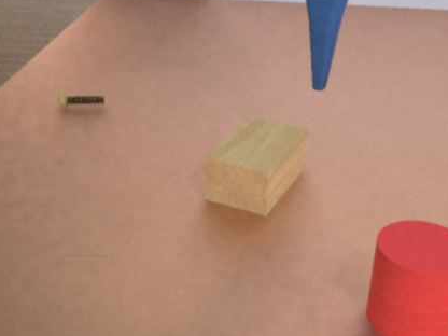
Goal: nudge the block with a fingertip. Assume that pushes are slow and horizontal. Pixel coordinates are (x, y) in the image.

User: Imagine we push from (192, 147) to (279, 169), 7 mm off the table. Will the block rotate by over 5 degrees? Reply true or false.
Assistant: true
